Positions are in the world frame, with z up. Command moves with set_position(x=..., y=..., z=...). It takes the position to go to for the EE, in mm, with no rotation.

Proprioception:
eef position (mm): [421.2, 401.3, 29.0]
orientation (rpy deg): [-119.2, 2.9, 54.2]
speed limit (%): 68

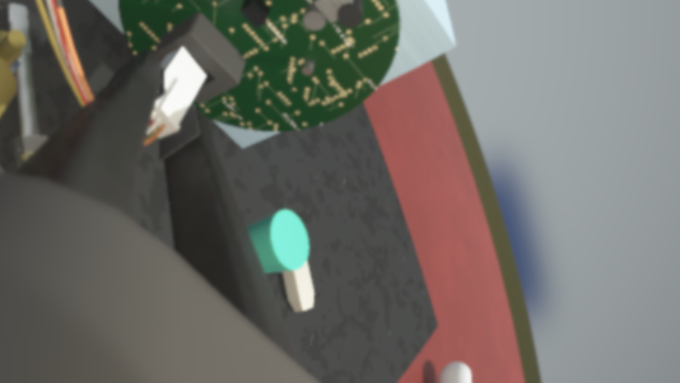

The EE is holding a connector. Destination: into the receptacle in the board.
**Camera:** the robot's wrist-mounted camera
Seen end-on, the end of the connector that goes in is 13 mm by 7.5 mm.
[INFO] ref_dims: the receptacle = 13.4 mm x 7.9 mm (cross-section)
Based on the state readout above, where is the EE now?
[421.2, 401.3, 29.0]
